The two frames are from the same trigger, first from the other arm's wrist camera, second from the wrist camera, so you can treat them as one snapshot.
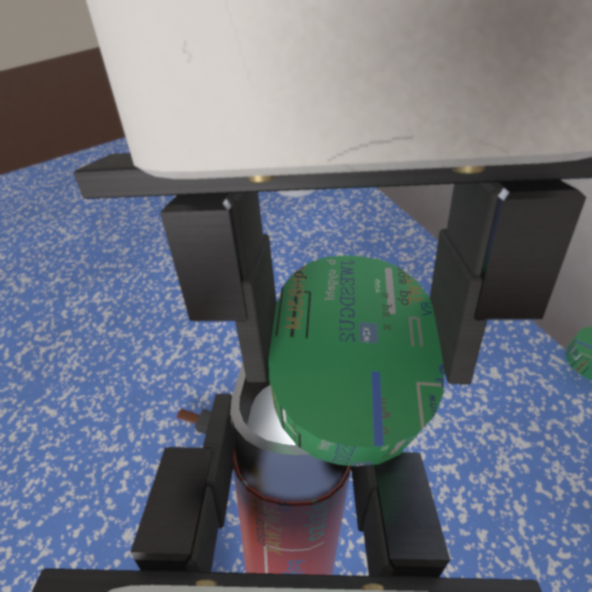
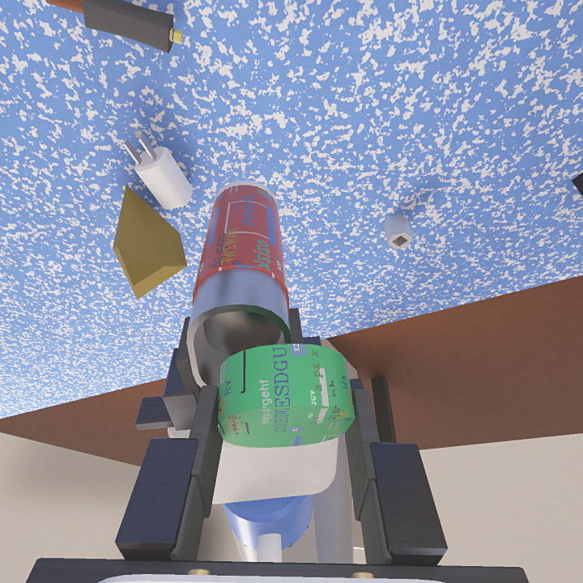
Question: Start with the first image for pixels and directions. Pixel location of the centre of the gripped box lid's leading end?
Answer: [347, 366]
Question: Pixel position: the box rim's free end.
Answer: [295, 383]
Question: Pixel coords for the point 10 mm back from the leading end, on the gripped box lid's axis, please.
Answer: [351, 350]
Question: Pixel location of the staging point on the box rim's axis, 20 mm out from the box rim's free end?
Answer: [297, 334]
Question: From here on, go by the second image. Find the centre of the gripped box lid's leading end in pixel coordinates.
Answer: [283, 376]
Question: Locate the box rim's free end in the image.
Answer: [240, 357]
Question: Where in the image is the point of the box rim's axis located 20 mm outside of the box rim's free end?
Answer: [238, 400]
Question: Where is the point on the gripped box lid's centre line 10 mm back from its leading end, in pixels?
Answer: [284, 404]
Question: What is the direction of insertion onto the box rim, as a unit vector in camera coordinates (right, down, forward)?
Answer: [-0.08, -0.58, 0.81]
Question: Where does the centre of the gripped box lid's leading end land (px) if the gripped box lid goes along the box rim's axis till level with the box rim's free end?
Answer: [281, 357]
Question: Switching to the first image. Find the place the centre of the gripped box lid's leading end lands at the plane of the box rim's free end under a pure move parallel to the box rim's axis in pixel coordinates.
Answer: [344, 389]
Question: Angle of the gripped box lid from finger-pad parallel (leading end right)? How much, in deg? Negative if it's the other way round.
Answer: -4.7
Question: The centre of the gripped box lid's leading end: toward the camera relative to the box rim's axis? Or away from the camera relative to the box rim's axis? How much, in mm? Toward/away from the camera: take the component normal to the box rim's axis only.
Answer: 0 mm
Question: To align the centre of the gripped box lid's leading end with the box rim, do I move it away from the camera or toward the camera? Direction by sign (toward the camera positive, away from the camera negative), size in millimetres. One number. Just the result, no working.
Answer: 0
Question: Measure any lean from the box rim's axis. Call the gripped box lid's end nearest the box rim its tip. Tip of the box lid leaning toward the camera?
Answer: No
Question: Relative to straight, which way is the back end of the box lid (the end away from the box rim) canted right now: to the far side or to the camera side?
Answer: Camera side
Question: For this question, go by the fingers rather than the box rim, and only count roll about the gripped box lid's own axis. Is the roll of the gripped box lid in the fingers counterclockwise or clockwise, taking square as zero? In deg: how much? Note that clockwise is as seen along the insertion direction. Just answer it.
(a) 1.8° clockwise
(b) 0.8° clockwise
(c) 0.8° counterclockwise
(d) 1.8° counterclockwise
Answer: a
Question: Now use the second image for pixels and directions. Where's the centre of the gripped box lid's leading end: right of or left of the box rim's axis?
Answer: right
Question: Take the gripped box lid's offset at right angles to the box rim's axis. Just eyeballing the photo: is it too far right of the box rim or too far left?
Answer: It's too far right.
